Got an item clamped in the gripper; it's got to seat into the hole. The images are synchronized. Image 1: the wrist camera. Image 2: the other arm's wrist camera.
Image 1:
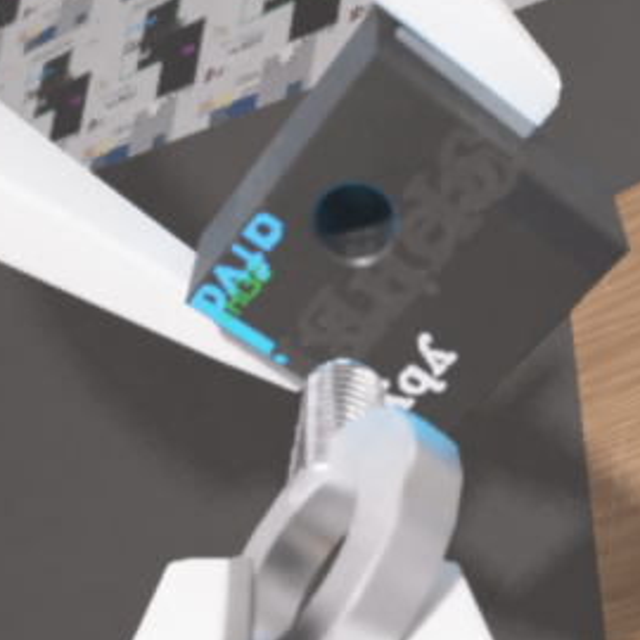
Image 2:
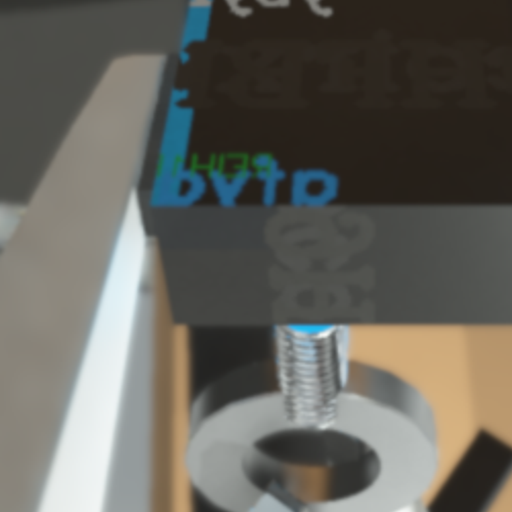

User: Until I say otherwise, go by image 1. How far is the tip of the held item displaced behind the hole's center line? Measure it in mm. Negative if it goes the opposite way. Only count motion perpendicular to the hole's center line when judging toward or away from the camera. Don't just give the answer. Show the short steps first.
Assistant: Image 1: leading end at (345, 393), hole at (354, 224)
Image 2: leading end at (311, 304), hole at (391, 244)
Let g be the gap along the axis, d the offset away from image 1's camera, and s the offset to the right in image 1
s ≈ -0.2 mm
In image 1 it looks 16.1 mm out along the axis: 0.43 g + 0.9 d = 16.1
In image 2 it looks 6.4 mm out along the axis: 0.62 g - 0.43 d - 0.66 s = 6.4
Solving: g = 16.9 mm, d = 9.8 mm
Answer: 9.8

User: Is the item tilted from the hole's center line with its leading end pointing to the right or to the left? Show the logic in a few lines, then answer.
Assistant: Leading end at (345, 393)
30 mm back along its center line: (317, 597)
If it were straight, that would be at (335, 598)
The difference has a component of 18.0 px to the left
At about 12.55 px/mm, that's 18.0 / 12.55 = 1.4 mm
Its tail end leans asin(1.4 / 30) = 3° that way, so its leading end points to the right
Answer: right
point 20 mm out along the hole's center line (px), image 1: (350, 322)
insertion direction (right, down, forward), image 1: [0.00, -0.62, 0.78]
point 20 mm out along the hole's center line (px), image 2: (389, 367)
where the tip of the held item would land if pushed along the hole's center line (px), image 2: (305, 199)
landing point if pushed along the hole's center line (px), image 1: (349, 308)

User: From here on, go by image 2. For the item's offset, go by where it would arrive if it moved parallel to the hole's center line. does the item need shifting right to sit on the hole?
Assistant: yes

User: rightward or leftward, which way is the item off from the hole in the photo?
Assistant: leftward
